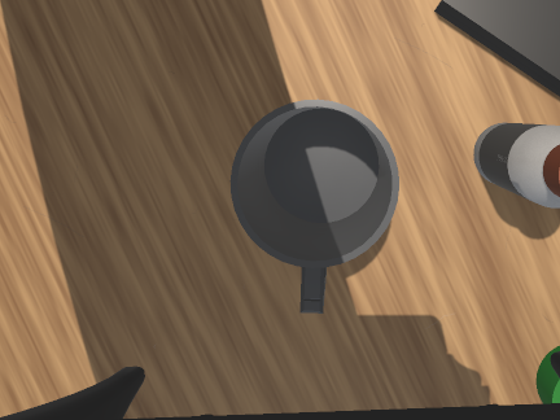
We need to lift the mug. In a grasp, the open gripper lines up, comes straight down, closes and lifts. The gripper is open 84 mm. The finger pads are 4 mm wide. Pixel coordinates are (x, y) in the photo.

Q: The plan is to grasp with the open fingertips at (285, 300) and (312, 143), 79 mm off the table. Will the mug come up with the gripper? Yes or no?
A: Yes
